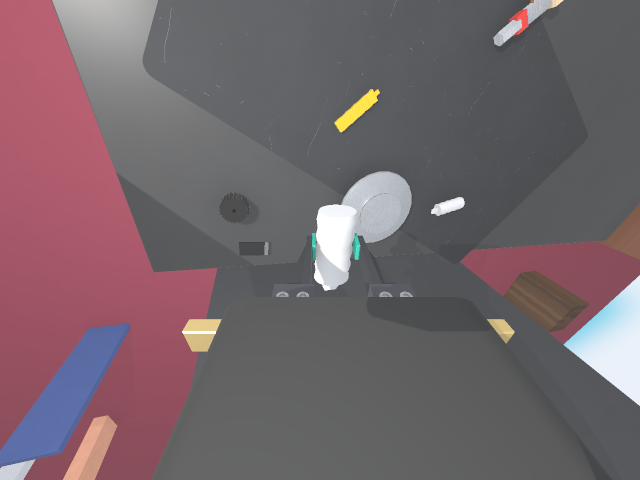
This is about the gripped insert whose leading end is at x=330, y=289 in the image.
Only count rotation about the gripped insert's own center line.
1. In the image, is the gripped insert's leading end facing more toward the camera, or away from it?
away
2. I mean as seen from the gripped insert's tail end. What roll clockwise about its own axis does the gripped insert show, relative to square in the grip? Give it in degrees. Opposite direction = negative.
-13
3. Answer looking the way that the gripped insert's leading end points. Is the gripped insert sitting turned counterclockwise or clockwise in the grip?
counterclockwise
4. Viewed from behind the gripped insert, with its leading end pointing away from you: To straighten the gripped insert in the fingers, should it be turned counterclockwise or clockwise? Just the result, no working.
clockwise
